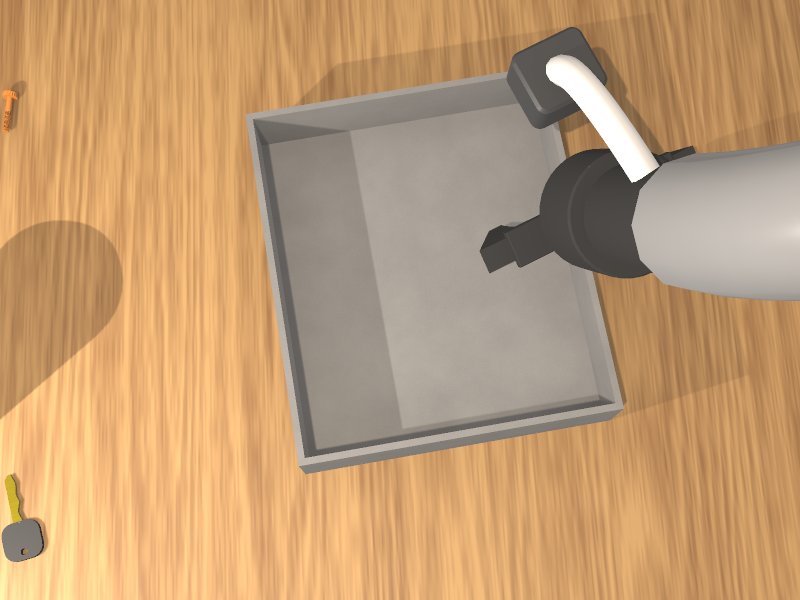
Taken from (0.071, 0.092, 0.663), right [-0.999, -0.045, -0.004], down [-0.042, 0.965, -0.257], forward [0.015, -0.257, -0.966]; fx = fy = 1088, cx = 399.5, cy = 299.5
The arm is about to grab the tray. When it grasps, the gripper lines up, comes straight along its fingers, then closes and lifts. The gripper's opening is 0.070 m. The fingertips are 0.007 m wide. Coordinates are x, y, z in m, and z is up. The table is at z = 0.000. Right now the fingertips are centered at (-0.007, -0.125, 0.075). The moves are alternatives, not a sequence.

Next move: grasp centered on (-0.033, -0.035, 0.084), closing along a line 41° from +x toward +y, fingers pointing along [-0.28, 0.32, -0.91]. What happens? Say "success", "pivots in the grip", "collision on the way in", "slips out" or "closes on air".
closes on air

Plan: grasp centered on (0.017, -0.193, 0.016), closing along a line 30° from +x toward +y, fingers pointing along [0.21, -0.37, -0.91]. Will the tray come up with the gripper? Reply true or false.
true

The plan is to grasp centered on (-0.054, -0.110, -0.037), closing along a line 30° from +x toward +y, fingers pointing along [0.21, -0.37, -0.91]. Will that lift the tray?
No.

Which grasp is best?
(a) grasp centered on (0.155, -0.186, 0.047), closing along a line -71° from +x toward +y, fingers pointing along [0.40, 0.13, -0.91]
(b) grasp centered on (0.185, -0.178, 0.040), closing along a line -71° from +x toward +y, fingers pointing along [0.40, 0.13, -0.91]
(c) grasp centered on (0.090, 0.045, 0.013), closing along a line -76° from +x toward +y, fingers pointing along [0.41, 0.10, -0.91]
(c)

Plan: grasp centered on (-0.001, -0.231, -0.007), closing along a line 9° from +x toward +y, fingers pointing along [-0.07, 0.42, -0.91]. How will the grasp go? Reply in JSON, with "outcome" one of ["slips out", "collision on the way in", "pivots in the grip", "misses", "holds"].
{"outcome": "collision on the way in"}
